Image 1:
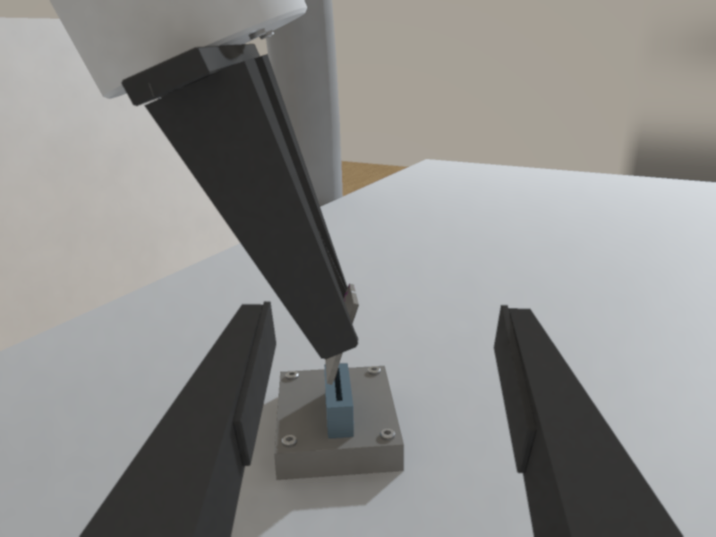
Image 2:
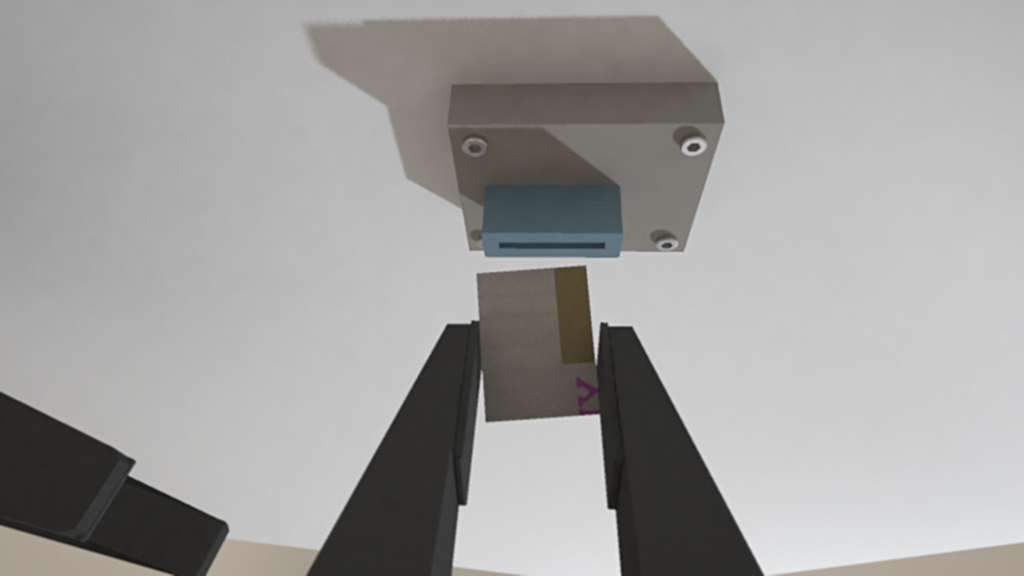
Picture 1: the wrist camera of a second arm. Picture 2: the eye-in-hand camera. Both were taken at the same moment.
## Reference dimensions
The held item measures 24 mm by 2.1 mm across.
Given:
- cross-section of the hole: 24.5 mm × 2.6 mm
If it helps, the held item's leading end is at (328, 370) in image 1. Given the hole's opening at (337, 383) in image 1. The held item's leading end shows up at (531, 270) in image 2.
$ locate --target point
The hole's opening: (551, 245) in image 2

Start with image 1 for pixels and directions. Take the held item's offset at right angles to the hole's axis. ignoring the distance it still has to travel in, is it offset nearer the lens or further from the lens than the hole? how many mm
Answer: nearer the lens, 5 mm
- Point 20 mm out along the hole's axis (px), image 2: (551, 322)

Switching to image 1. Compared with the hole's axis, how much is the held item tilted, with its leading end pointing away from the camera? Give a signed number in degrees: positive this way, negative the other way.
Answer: -6

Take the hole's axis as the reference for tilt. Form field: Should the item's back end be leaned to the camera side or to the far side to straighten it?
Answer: The back end should be leaned 6° to the camera side.
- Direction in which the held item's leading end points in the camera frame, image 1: [-0.31, 0.92, 0.24]
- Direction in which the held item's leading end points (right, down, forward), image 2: [-0.07, -0.98, 0.20]
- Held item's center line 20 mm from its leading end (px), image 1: (344, 322)
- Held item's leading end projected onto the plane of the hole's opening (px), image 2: (531, 236)

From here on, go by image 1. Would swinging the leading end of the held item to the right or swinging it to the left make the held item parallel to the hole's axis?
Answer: Right

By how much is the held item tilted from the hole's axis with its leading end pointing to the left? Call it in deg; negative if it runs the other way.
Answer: 19
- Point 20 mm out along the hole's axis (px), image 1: (336, 338)
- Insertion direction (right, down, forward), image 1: [0.02, 0.93, 0.36]
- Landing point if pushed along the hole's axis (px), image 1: (329, 390)

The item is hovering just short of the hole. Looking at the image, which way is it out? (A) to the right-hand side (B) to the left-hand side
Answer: B
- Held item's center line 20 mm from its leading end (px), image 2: (538, 361)

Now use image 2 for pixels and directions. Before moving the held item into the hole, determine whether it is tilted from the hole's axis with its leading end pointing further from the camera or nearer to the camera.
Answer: Nearer

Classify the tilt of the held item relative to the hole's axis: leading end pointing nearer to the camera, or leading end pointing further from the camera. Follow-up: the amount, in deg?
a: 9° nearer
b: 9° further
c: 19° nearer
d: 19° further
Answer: c
